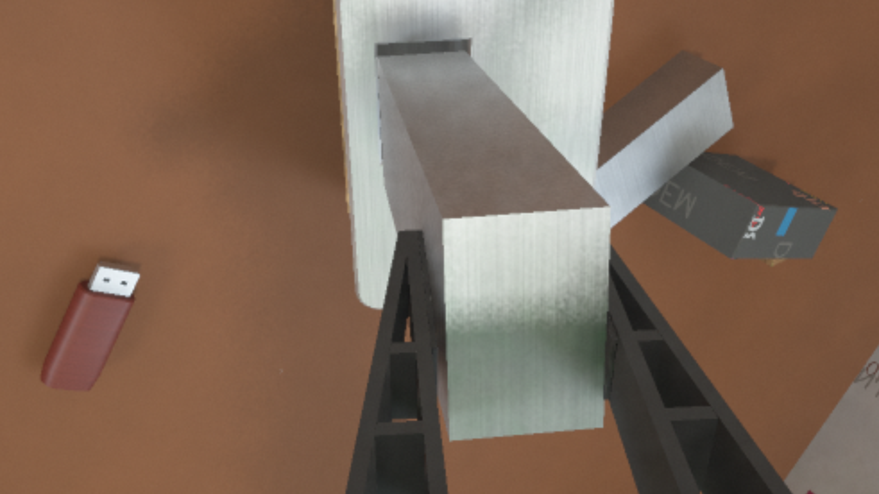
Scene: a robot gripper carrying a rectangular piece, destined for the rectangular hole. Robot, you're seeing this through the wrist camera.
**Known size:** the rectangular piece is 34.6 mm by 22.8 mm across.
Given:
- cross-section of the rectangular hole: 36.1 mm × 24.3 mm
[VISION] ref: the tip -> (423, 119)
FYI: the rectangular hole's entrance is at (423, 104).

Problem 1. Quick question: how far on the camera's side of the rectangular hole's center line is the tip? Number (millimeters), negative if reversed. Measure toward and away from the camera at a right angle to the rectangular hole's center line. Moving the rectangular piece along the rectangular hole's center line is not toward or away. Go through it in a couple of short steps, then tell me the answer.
Tip at (423, 119), rectangular hole at (423, 104)
Gap along the axis ≈ 10.1 mm
Pushed straight in, it lands at (421, 101)
Its miss has a component of 2.7 px nearer to the camera
Scale that way ≈ 3.27 px/mm
Offset = 2.7 / 3.27 = 0.8 mm
Answer: 0.8

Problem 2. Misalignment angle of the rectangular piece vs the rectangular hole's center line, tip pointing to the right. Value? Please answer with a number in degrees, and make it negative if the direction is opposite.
-5

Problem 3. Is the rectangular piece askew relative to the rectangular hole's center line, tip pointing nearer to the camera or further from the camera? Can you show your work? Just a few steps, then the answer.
If it were straight, the rectangular piece would be seen about 28° from end-on
It's seen about 16° from end-on
Its back end leans 28 - 16 = 12° nearer to the camera, so its tip points further from the camera
Answer: further

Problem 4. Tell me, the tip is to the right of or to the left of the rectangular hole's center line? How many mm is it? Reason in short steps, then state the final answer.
Tip at (423, 119), rectangular hole at (423, 104)
Gap along the axis ≈ 10.1 mm
Pushed straight in, it lands at (421, 101)
Its miss has a component of 2.2 px to the left
Scale that way ≈ 3.66 px/mm
Offset = 2.2 / 3.66 = 0.6 mm
Answer: 0.6 mm left

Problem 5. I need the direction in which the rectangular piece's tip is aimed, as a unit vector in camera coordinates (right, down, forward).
[-0.07, -0.33, 0.94]

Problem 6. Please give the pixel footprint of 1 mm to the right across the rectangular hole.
3.7

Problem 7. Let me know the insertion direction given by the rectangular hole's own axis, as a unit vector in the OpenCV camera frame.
[-0.03, -0.54, 0.84]

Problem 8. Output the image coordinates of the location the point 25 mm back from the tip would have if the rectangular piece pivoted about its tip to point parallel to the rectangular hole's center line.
(430, 167)

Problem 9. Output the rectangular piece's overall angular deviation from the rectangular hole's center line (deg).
14
